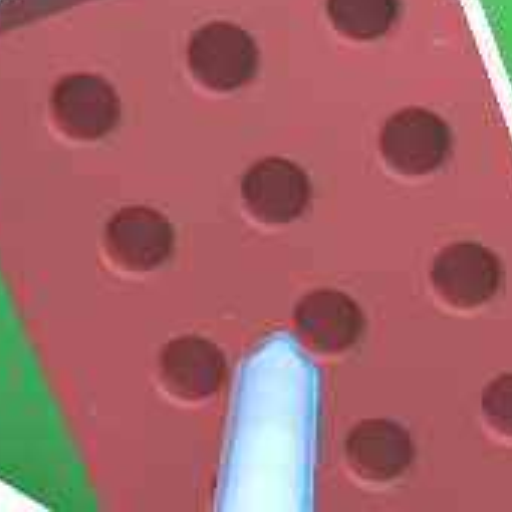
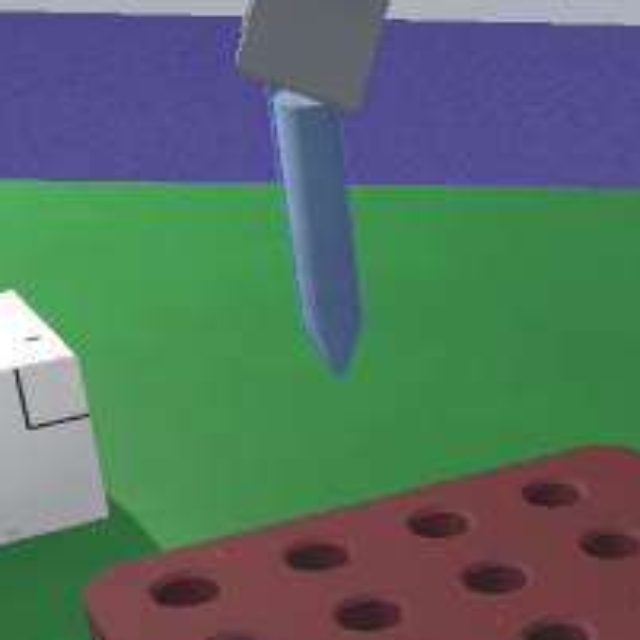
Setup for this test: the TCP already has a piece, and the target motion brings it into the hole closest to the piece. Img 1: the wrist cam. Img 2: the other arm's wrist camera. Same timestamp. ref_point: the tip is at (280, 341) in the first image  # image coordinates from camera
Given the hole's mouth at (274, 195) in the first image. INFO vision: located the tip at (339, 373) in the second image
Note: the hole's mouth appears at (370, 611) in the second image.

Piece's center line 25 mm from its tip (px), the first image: (264, 487)
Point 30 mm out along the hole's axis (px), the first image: (270, 308)
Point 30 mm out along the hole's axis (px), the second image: (349, 428)
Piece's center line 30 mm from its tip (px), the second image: (311, 163)
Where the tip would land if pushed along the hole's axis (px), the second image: (367, 607)
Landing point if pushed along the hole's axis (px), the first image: (283, 192)
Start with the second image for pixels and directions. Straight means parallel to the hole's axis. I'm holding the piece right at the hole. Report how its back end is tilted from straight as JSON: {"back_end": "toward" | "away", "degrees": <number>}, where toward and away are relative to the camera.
{"back_end": "toward", "degrees": 2.6}
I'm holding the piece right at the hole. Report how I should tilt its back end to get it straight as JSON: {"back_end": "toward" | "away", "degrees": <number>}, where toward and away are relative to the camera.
{"back_end": "away", "degrees": 2.6}
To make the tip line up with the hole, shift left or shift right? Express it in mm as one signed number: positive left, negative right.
0
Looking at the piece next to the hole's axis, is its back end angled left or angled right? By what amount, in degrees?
Left, 0.7 deg
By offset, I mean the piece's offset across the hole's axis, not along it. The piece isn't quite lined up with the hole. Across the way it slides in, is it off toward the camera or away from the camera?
away
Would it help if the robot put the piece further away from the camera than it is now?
No
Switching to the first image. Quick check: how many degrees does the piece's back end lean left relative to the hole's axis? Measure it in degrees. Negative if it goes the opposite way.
2.6
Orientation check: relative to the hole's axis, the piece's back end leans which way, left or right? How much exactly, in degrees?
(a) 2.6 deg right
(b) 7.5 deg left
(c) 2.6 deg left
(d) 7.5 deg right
c
